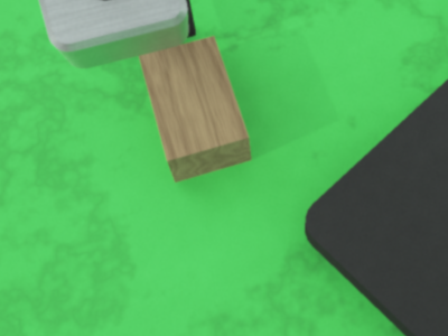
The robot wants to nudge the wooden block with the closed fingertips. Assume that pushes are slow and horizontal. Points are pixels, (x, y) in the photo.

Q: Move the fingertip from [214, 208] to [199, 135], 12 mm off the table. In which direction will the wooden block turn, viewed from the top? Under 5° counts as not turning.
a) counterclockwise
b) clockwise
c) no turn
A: c
